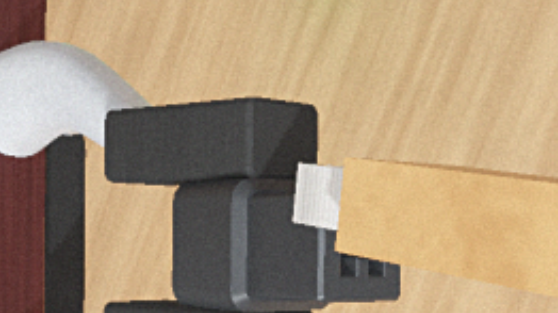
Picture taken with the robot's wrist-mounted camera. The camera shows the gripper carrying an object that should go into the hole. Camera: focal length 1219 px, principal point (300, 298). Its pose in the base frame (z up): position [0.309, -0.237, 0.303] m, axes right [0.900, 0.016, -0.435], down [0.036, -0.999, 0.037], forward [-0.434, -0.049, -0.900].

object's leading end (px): (316, 193)
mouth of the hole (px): (363, 247)
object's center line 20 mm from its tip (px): (494, 221)
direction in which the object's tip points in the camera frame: [-0.66, -0.17, 0.73]
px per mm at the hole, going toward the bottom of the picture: 10.7
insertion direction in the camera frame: [-0.62, -0.05, 0.79]
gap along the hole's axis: 2.4 mm
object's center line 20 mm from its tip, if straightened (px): (483, 188)
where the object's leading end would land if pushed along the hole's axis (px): (299, 193)
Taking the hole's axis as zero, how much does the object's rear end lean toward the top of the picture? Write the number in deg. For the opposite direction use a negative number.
-7.2
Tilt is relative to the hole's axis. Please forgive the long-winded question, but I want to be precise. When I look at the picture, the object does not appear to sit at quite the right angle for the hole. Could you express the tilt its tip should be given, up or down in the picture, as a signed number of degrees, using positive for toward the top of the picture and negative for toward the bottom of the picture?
-7.2°
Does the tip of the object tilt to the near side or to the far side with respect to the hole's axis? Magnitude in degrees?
near side, 4.0°
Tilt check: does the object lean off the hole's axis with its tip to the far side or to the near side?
near side
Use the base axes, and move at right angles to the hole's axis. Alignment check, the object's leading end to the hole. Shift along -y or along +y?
-y
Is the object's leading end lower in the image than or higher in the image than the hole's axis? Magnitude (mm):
higher, 4.9 mm
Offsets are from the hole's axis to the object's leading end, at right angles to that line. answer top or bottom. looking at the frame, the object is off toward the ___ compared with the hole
top
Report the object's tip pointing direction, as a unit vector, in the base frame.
[-0.92, 0.12, -0.37]
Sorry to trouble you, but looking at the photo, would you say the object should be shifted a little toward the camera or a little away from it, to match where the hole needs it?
away
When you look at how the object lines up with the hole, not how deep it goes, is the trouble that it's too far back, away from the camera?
No
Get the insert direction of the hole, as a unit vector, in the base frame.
[-0.90, 0.00, -0.44]
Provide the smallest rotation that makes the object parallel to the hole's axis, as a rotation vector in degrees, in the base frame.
[-3, -4, 6]
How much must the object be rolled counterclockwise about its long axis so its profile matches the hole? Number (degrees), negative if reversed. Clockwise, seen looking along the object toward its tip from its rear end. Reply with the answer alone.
+0.1
